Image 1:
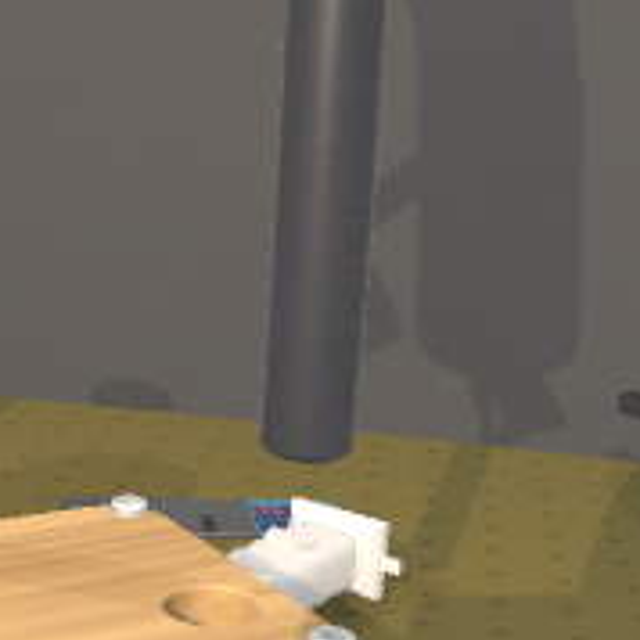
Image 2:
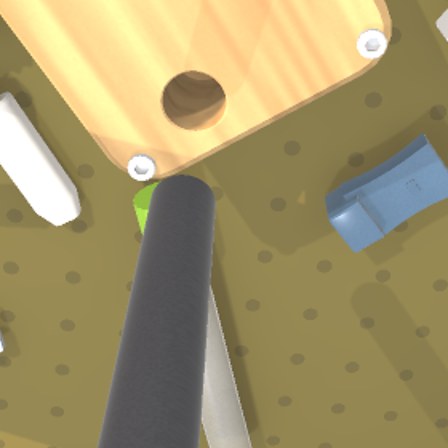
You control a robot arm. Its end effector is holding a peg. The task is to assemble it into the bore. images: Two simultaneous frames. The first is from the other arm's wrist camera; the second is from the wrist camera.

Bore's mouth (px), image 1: (213, 605)
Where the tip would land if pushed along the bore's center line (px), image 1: (292, 611)
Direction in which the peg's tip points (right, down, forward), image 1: [-0.05, 0.94, 0.33]
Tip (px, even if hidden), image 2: (183, 200)
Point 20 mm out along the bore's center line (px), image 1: (222, 450)
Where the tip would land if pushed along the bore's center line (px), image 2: (190, 148)
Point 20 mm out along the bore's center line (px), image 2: (187, 148)
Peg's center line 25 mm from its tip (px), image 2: (171, 286)
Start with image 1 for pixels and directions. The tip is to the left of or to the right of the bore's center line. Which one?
Right
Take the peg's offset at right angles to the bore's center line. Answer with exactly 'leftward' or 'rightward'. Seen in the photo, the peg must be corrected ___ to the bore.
leftward
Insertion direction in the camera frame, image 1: [-0.05, 0.94, 0.33]
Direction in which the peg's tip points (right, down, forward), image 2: [-0.03, -0.47, 0.88]
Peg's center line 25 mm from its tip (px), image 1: (321, 239)
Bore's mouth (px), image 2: (194, 102)
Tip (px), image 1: (305, 451)
